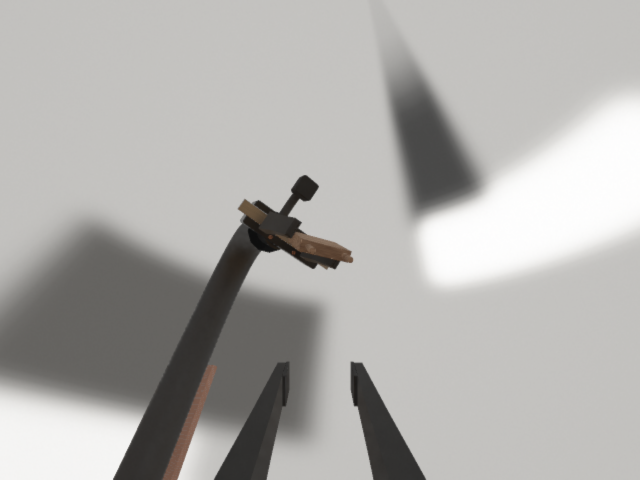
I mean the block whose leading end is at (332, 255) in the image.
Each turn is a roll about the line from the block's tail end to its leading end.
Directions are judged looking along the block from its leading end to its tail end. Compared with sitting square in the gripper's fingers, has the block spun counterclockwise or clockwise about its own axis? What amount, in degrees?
Counterclockwise, 20°
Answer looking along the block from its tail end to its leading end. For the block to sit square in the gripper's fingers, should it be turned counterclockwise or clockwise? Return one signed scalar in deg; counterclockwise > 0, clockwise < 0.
20
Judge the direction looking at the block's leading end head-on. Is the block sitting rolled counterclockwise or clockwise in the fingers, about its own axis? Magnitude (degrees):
Counterclockwise, 20°
